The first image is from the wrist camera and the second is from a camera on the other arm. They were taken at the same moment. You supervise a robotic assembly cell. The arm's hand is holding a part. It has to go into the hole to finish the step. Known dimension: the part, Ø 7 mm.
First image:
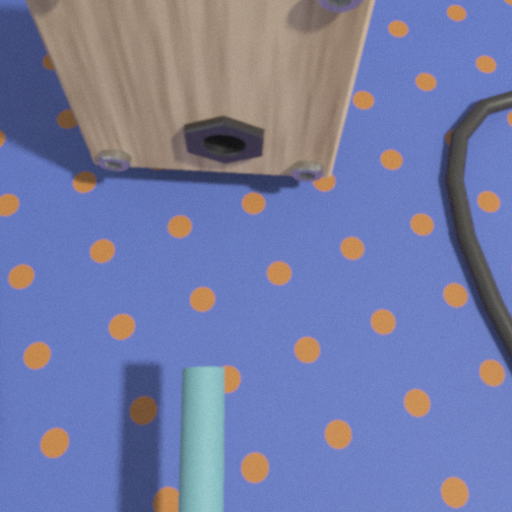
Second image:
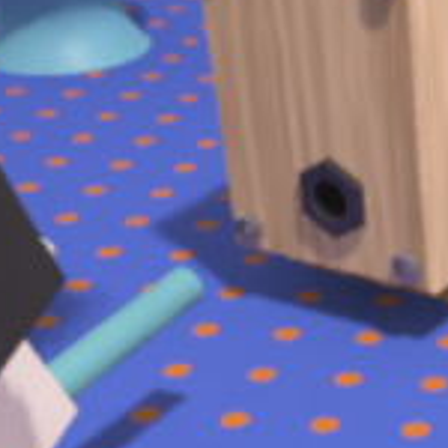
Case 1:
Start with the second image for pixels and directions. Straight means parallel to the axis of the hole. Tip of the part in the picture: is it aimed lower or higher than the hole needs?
higher

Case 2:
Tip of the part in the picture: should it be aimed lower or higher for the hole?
lower
